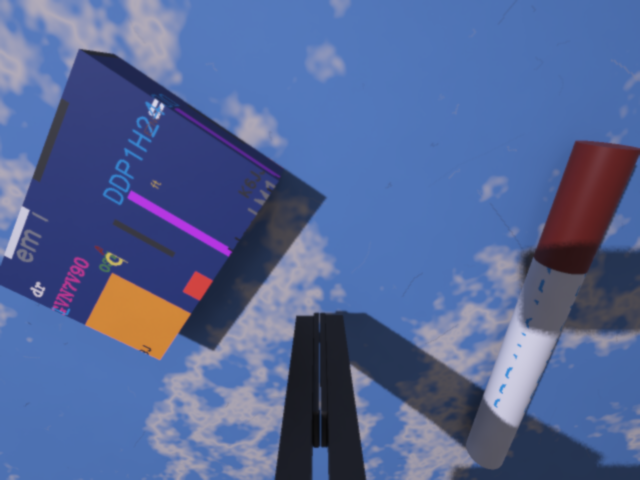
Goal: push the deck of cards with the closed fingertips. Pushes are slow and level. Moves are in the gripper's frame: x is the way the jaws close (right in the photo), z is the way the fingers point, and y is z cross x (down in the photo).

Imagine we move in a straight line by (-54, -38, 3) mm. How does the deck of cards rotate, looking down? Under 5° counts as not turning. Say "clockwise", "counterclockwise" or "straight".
straight
